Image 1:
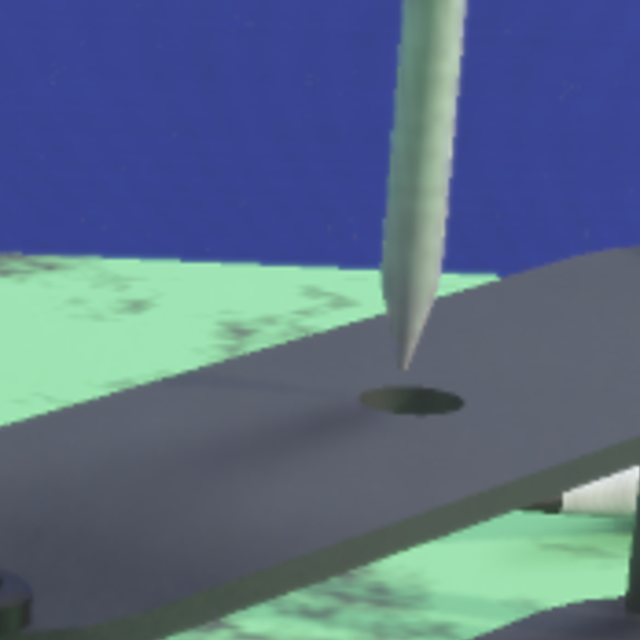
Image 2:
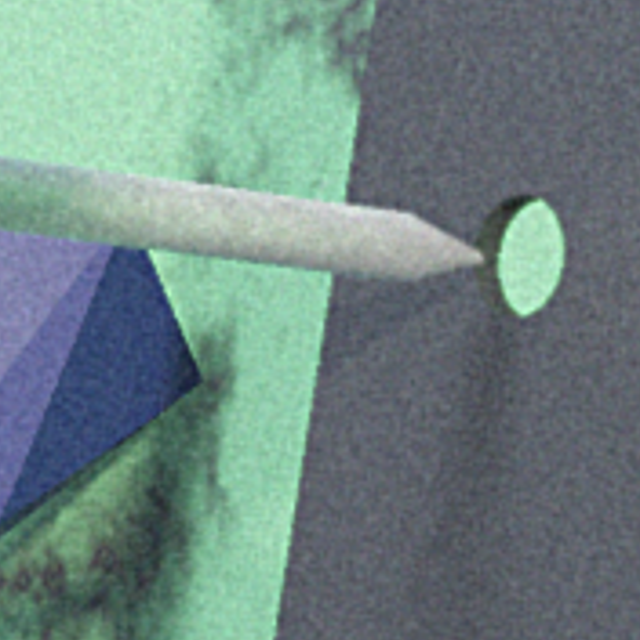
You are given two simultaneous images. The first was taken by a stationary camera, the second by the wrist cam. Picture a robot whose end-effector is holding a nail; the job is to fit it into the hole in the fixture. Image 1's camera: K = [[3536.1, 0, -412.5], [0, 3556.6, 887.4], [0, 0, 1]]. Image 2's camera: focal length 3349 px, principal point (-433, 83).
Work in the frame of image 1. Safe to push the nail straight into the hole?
Yes. It's lined up and straight, so slide it straight in.
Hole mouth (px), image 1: (411, 400)
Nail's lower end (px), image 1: (402, 368)
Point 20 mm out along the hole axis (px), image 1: (441, 71)
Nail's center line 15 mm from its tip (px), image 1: (423, 122)
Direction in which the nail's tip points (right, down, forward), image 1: [0.01, 0.91, 0.41]
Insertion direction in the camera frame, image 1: [0.01, 0.92, 0.40]
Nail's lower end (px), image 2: (479, 258)
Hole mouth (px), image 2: (517, 255)
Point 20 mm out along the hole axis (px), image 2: (216, 209)
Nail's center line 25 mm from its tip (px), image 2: (95, 205)
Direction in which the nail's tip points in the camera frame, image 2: [0.87, 0.13, 0.48]
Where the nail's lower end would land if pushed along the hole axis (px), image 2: (507, 263)
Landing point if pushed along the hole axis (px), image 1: (399, 400)
